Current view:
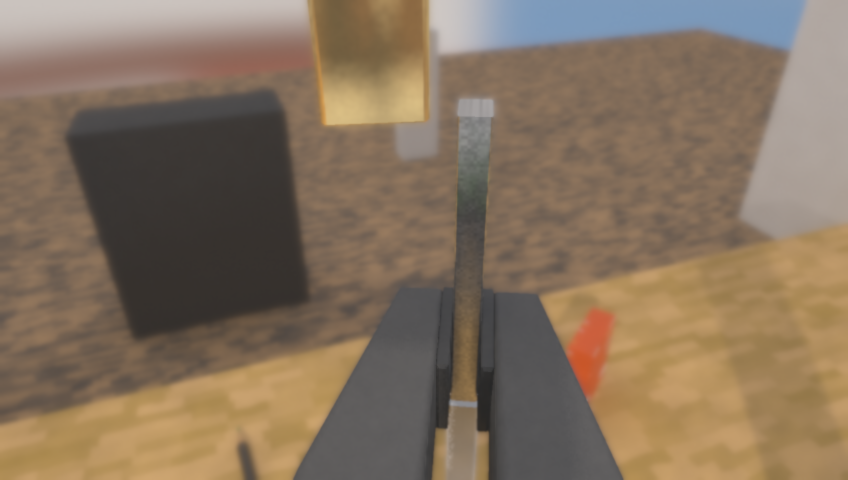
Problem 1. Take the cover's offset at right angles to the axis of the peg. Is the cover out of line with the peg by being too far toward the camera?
No

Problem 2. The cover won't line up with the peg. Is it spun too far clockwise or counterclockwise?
It's spun 9° too far counterclockwise.

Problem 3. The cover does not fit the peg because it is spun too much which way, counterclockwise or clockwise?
counterclockwise

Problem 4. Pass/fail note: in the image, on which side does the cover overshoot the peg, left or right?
Left

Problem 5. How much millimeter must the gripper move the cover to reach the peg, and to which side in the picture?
11 mm to the right

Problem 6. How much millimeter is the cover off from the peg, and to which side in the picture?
11 mm to the left
